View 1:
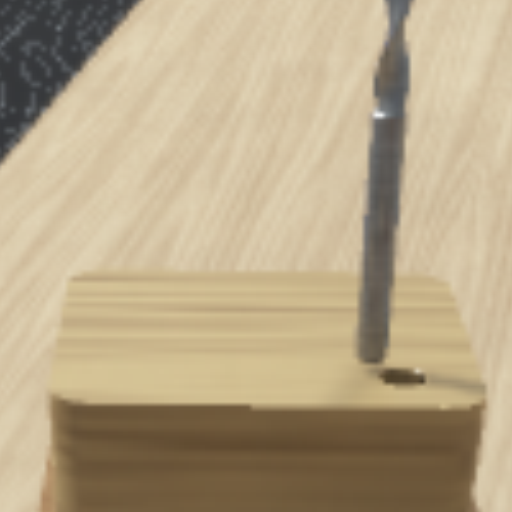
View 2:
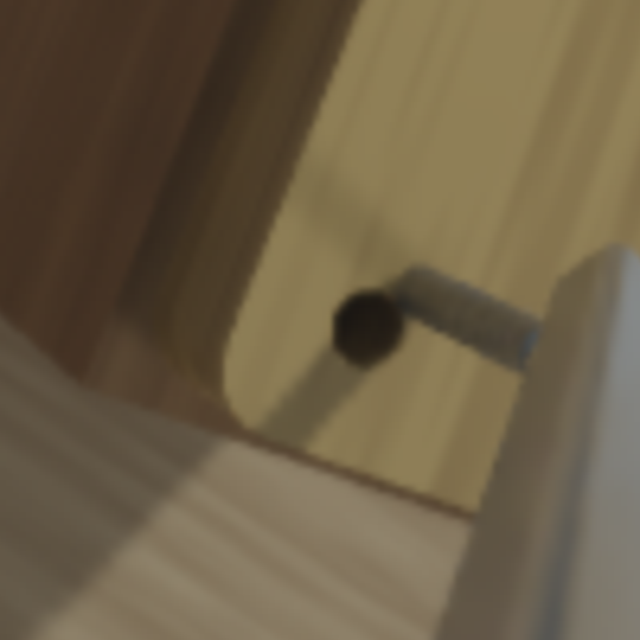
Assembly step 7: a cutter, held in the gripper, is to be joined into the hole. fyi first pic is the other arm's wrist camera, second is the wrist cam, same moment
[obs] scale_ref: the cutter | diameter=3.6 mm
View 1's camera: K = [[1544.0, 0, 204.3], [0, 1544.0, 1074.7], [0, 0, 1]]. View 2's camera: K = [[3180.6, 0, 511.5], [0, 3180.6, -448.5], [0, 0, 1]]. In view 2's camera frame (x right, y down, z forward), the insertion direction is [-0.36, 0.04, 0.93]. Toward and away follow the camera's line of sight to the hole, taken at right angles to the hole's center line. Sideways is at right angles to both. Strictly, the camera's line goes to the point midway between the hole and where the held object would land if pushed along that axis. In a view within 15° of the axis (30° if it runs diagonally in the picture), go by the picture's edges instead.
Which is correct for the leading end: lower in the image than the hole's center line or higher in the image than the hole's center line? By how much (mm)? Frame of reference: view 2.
3.7 mm higher

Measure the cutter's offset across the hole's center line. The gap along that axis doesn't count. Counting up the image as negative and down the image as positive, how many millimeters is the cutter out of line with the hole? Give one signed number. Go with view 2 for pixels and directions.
-3.7 mm

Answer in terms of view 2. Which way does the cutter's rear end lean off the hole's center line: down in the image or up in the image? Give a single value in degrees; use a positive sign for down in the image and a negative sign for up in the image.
-0.5

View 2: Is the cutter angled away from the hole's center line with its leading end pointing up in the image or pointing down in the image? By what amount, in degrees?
0.5° down

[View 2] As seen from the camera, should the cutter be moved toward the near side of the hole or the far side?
near

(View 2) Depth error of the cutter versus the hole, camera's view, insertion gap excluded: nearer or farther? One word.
farther
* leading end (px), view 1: [370, 358]
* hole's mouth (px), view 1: [402, 377]
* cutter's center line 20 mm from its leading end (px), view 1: [386, 155]
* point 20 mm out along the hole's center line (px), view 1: [422, 173]
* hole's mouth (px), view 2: [368, 328]
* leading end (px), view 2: [418, 290]
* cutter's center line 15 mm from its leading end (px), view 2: [496, 330]
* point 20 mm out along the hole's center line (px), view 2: [472, 389]
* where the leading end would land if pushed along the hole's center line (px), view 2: [412, 287]
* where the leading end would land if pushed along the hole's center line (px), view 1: [369, 370]
